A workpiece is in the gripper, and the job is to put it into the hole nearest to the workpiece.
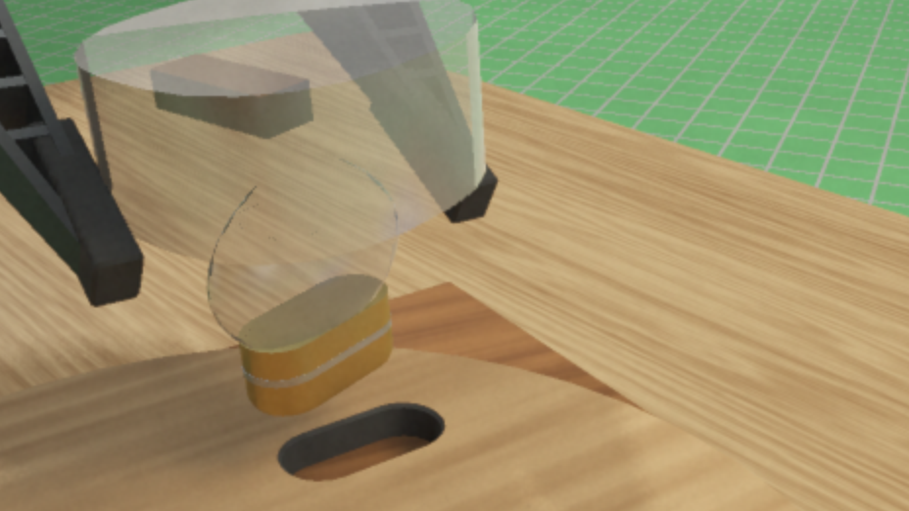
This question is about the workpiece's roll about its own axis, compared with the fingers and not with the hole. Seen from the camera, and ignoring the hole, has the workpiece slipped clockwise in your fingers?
No
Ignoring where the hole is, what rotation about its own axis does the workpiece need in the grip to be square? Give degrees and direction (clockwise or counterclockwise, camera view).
16° clockwise
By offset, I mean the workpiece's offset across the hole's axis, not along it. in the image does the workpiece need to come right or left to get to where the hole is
right
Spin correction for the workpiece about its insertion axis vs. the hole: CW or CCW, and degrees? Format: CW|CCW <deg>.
CW 16
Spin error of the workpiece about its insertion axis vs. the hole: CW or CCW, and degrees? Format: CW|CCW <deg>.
CCW 16
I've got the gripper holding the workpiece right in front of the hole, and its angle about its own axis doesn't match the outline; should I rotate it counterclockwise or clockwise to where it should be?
Rotate it 16° clockwise.
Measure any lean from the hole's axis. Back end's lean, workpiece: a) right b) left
b
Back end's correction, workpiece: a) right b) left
a
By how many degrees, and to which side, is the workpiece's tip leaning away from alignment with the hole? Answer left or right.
4 degrees, right
